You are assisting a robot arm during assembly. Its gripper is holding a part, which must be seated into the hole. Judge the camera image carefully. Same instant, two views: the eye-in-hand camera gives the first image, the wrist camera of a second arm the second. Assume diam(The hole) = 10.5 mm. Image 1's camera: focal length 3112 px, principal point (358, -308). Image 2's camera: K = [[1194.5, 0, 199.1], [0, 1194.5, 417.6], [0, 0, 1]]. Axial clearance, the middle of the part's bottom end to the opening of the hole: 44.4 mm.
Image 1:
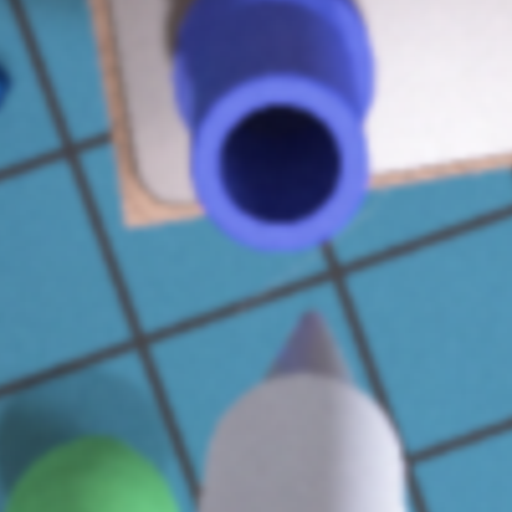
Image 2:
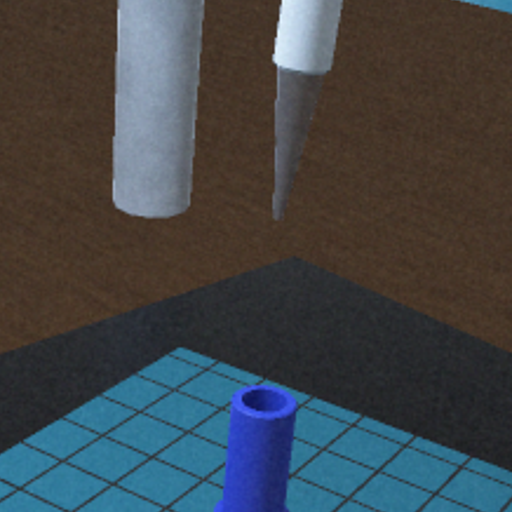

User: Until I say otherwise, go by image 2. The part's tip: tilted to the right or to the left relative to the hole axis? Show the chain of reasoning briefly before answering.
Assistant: Tip at (278, 218)
30 mm back along its center line: (300, 74)
If it were straight, that would be at (292, 73)
The difference has a component of 7.7 px to the right
At about 5.11 px/mm, that's 7.7 / 5.11 = 1.5 mm
Its tail end leans asin(1.5 / 30) = 3° that way, so its tip points to the left
Final answer: left
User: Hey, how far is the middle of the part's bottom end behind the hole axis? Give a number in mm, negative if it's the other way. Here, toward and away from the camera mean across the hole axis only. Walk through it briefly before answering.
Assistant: Image 2: tip at (278, 218), hole at (264, 400)
Image 1: tip at (312, 323), hole at (280, 164)
Let g be the gap along the axis, d the offset away from image 2's camera, and s the offset to the right in image 2
s ≈ -1.2 mm
In image 2 it looks 38.2 mm out along the axis: 0.87 g + 0.49 d = 38.2
In image 1 it looks 1.5 mm across the axis (right is positive): -0.71 d - 0.71 s = 1.5
Solving: g = 44.4 mm, d = -0.9 mm
Final answer: -0.9
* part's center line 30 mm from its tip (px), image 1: (304, 459)
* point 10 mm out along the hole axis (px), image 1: (282, 195)
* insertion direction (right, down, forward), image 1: [-0.04, -0.10, 0.99]
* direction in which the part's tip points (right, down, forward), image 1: [0.00, -0.06, 1.00]
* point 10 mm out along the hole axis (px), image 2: (268, 361)
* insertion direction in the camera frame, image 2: [-0.06, 0.86, 0.51]
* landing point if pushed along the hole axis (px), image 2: (259, 402)
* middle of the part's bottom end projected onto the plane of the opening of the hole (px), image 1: (298, 164)
